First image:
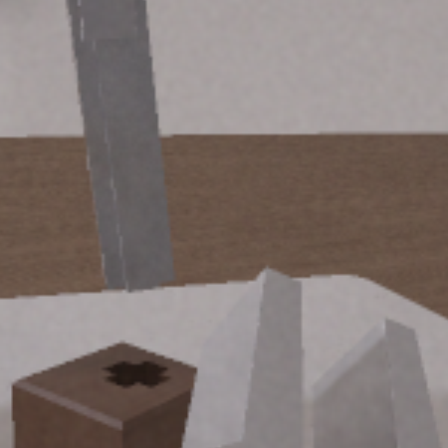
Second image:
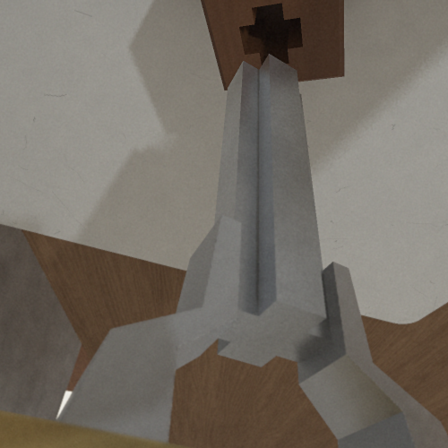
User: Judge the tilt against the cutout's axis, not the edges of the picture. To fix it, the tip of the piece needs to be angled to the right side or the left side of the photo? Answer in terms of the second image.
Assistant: It needs to be angled to the right side.
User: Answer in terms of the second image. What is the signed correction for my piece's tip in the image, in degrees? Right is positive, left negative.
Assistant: 4°
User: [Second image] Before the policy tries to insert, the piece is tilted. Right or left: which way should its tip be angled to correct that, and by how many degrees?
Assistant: Right, 4 degrees
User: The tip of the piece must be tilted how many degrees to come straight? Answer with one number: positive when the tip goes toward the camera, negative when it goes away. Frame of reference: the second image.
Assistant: +7°
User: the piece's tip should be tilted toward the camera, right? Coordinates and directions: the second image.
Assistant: yes
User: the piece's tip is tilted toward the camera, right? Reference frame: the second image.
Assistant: no
